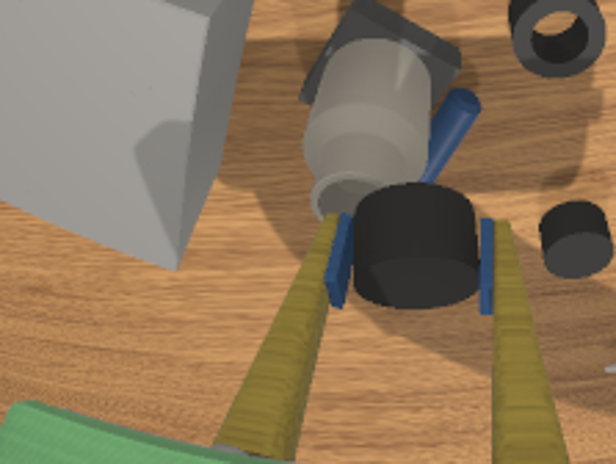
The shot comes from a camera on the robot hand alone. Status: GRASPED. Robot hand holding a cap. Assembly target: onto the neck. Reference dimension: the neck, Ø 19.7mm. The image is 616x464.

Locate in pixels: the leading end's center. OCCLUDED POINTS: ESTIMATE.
(414, 215)

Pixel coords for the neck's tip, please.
(355, 207)

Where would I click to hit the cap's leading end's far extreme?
(407, 243)

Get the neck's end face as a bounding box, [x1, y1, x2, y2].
[309, 173, 401, 239]

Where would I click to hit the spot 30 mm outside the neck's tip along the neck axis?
(337, 323)

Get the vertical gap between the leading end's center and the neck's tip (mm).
5

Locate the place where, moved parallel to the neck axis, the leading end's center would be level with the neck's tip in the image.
(415, 197)

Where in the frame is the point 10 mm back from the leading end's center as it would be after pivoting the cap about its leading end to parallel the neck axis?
(412, 252)

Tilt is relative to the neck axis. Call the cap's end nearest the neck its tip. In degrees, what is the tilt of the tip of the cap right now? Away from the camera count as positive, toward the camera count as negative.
-13°

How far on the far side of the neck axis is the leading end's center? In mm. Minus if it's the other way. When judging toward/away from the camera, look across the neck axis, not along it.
-5

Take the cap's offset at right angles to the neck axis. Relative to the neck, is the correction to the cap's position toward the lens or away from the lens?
Away from the lens

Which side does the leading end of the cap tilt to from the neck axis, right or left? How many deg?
6 deg left

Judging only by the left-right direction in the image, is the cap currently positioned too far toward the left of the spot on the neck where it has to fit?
No

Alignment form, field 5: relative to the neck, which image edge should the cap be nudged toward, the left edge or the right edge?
Left edge
